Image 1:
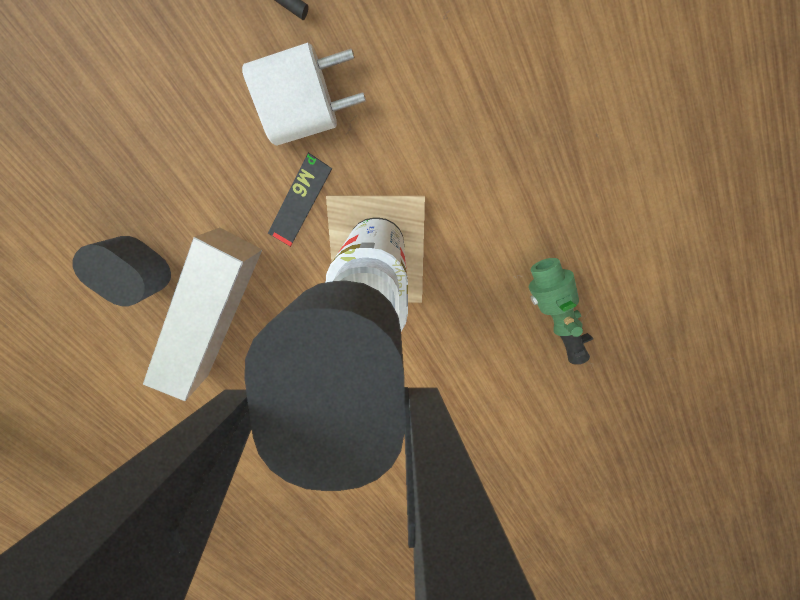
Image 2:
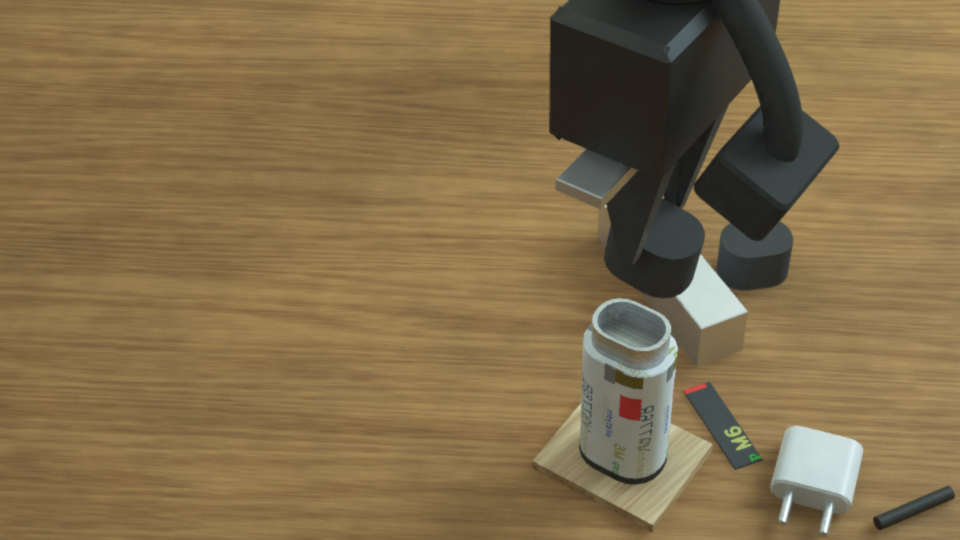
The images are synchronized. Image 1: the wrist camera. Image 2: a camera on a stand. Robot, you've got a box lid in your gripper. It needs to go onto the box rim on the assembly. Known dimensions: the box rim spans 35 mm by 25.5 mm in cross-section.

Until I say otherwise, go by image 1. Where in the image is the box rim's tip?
x=364, y=312

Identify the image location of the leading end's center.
x=345, y=353

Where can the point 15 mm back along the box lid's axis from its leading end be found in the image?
x=335, y=381

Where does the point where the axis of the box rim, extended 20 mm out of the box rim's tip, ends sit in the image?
x=359, y=338

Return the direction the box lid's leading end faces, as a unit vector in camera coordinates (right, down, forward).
[-0.03, -0.27, 0.96]

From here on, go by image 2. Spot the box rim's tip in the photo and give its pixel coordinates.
x=631, y=324

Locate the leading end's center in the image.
x=648, y=265

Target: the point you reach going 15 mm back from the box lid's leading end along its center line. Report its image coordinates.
x=654, y=242

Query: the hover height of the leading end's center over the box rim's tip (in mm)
38 mm

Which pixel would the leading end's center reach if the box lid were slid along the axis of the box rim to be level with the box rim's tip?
x=644, y=327

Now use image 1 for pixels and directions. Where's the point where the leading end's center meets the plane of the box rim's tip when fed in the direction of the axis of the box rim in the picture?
x=359, y=299

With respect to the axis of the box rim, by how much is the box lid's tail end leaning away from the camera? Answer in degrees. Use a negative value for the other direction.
-8

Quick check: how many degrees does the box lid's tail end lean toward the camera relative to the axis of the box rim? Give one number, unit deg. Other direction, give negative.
8

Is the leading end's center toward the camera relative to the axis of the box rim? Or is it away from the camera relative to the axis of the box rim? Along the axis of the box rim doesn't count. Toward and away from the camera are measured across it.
Toward

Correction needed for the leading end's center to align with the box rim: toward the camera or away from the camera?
Away

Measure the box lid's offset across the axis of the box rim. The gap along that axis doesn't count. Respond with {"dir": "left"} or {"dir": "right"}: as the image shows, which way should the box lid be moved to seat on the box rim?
{"dir": "right"}

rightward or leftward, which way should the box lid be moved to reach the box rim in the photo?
rightward
